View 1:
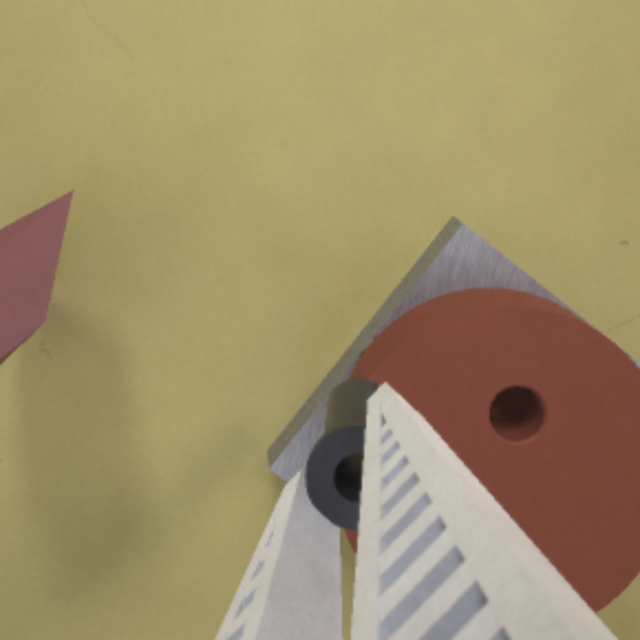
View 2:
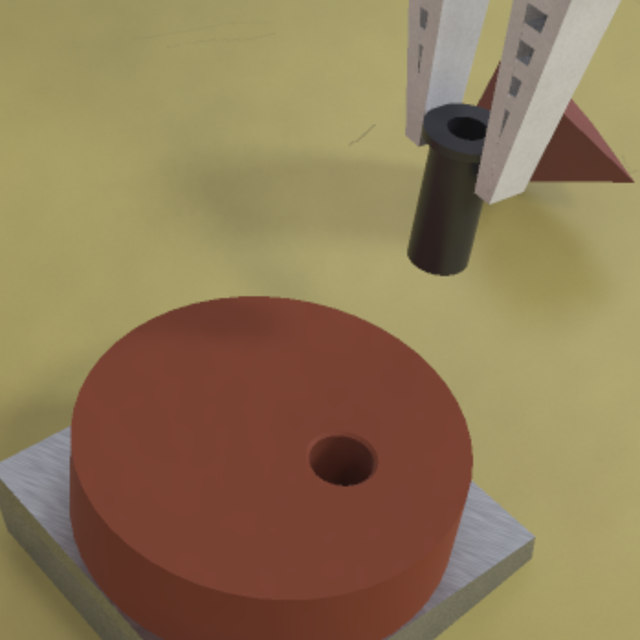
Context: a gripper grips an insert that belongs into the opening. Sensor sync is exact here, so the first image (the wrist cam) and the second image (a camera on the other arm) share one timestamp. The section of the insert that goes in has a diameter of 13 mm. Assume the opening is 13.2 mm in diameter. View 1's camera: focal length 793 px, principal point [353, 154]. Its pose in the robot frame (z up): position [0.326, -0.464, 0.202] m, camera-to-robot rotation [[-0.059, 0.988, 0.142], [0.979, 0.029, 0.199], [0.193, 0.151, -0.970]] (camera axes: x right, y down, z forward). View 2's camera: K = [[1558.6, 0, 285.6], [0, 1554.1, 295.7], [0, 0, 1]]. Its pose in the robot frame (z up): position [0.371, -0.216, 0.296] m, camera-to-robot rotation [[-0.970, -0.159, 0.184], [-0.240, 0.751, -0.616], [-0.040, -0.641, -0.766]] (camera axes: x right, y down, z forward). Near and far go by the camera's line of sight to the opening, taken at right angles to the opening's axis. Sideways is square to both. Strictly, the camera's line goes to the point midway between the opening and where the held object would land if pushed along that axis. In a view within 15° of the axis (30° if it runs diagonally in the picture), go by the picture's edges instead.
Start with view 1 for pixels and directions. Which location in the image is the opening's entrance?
[517, 415]
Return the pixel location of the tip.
[358, 409]
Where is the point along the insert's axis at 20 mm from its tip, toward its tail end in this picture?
[358, 448]
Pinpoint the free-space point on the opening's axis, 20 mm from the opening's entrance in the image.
[541, 449]
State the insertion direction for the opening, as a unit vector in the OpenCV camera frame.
[-0.05, -0.03, 1.00]
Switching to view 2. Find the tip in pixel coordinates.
[437, 255]
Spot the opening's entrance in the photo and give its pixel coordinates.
[341, 458]
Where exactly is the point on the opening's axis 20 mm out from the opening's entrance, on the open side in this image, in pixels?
[355, 389]
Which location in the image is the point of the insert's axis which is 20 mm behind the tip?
[456, 178]
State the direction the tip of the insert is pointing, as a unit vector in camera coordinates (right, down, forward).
[-0.12, 0.76, 0.64]
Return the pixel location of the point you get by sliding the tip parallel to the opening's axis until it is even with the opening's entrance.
[419, 337]
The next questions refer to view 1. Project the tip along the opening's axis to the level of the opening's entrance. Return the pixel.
[352, 373]
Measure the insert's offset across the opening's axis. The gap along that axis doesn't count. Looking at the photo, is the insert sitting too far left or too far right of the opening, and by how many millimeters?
Too far left, 31.5 mm
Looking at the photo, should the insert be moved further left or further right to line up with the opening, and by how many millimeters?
Further right, 31.5 mm
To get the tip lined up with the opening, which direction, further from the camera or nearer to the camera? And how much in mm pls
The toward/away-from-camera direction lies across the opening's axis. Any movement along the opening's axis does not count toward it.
25.5 mm further
